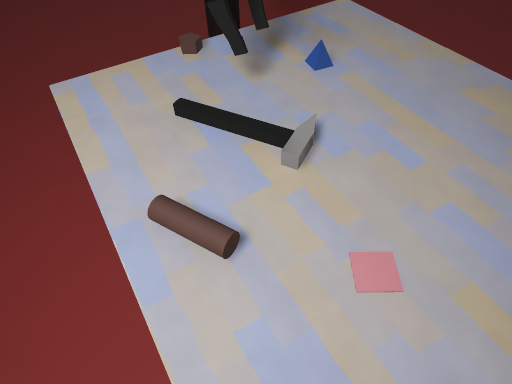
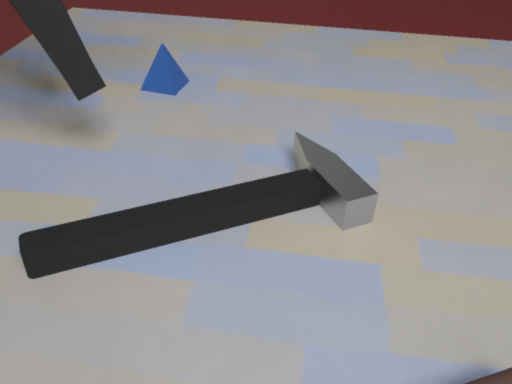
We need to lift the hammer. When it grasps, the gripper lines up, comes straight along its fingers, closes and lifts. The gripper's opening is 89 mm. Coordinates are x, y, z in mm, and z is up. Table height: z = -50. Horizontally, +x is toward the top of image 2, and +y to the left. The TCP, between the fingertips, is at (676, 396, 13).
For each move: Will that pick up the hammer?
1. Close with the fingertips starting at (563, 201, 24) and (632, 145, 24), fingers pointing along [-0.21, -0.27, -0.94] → No.
